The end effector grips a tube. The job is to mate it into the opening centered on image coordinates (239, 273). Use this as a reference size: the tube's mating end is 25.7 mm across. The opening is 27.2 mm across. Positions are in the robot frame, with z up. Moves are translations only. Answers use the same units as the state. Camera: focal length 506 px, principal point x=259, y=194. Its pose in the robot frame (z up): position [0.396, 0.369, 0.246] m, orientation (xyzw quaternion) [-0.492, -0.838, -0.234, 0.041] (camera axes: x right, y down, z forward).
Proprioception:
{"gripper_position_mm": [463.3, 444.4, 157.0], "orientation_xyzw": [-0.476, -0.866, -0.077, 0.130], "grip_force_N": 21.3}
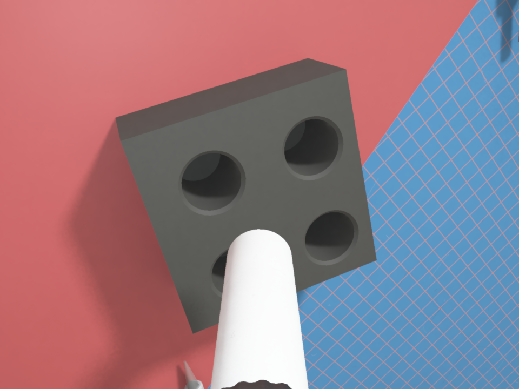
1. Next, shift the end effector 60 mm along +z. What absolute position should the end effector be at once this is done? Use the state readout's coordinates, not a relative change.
[463.3, 444.4, 217.0]
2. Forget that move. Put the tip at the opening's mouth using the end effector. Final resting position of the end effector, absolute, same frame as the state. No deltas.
[485.9, 460.5, 121.0]
